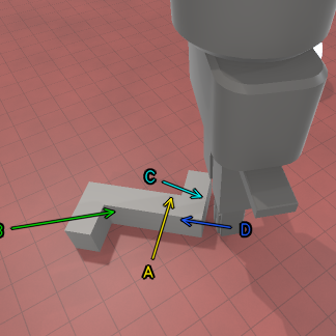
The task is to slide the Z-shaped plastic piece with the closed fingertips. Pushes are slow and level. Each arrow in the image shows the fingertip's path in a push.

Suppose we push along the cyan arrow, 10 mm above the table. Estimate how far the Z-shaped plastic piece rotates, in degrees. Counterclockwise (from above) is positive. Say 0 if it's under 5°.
-15
